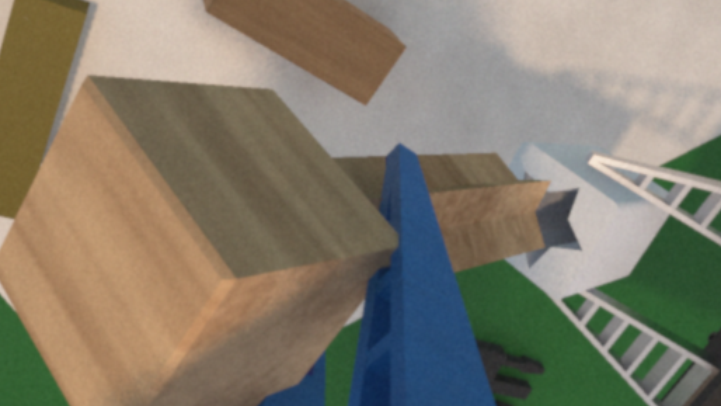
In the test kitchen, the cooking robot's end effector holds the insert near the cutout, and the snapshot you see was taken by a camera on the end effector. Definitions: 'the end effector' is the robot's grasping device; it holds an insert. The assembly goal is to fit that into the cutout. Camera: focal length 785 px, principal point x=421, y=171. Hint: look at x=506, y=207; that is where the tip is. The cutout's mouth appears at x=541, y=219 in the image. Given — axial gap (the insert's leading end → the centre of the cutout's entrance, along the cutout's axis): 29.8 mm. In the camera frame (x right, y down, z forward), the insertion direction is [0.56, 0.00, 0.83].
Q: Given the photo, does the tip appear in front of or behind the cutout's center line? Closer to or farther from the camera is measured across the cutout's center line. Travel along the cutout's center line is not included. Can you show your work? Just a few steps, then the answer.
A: Tip at x=506, y=207, cutout at x=541, y=219
Gap along the axis ≈ 29.8 mm
Pushed straight in, it lands at x=552, y=203
Its miss has a component of 13.2 px toward the viewer
Scale that way ≈ 3.02 px/mm
Offset = 13.2 / 3.02 = 4.4 mm
Answer: in front
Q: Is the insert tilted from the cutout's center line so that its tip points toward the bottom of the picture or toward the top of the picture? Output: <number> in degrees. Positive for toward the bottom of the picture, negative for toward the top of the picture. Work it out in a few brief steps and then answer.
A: Tip at x=506, y=207
50 mm back along its center line: x=402, y=223
If it were straight, that would be at x=400, y=217
The difference has a component of 6.8 px toward the bottom of the picture
At about 4.6 px/mm, that's 6.8 / 4.6 = 1.5 mm
Its back end leans asin(1.5 / 50) = 2° that way, so its tip points toward the top of the picture
Answer: -2
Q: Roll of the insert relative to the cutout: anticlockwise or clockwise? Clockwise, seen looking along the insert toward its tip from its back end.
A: clockwise
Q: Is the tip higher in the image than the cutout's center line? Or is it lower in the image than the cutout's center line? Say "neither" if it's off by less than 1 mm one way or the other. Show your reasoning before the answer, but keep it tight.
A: Tip at x=506, y=207, cutout at x=541, y=219
Gap along the axis ≈ 29.8 mm
Pushed straight in, it lands at x=552, y=203
Its miss has a component of 15.2 px toward the top of the picture
Scale that way ≈ 3.3 px/mm
Offset = 15.2 / 3.3 = 4.6 mm
Answer: higher
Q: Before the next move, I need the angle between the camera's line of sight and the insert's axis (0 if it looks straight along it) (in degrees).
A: 27°
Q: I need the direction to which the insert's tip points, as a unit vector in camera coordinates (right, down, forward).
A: [0.55, -0.03, 0.84]
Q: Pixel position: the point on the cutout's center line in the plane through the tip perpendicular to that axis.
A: x=494, y=225
